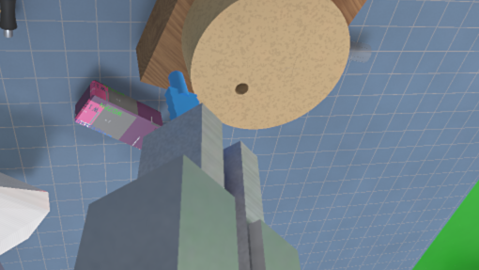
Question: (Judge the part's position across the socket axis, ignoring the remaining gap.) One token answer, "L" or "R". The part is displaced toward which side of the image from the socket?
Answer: L
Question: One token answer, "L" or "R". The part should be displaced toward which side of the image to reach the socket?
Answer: R
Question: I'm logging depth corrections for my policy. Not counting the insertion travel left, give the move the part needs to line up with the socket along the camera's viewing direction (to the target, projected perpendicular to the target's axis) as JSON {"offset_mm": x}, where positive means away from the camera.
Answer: {"offset_mm": 25}
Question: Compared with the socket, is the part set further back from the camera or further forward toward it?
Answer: Further forward
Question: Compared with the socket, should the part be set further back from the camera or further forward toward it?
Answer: Further back
